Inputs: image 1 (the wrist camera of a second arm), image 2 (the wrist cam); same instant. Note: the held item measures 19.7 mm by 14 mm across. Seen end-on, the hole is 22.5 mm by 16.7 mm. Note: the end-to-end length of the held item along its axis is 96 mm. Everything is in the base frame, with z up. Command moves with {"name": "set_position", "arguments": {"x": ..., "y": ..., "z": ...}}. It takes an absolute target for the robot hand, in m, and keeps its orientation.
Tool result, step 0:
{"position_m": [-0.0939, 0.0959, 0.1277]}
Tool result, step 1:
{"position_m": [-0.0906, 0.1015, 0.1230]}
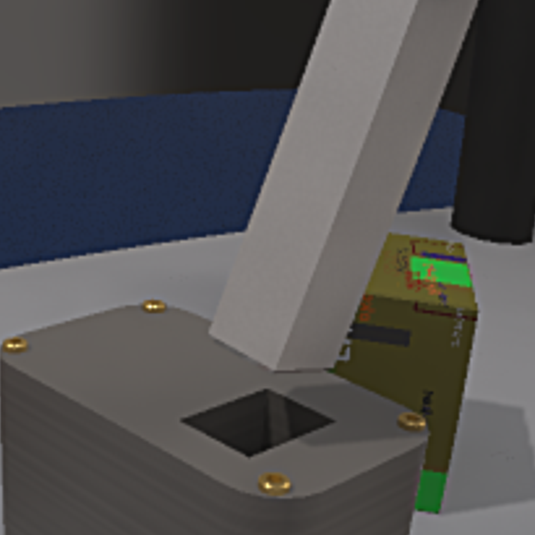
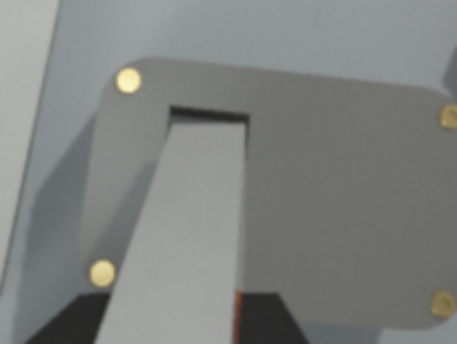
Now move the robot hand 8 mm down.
{"name": "set_position", "arguments": {"x": -0.0906, "y": 0.1015, "z": 0.1150}}

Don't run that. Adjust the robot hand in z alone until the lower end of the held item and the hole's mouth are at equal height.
{"name": "set_position", "arguments": {"x": -0.0906, "y": 0.1015, "z": 0.1116}}
